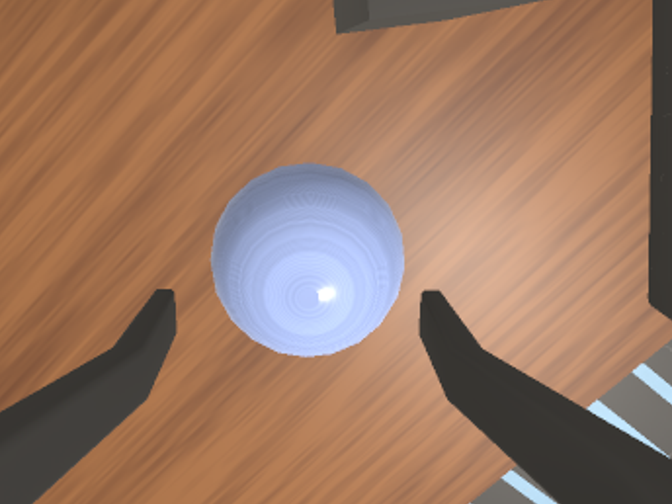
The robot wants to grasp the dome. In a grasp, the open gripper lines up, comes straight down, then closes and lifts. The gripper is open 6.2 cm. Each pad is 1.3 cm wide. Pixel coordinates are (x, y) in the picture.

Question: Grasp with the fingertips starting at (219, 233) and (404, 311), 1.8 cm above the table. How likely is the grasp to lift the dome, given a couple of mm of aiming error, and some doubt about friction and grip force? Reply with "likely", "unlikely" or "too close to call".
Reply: too close to call
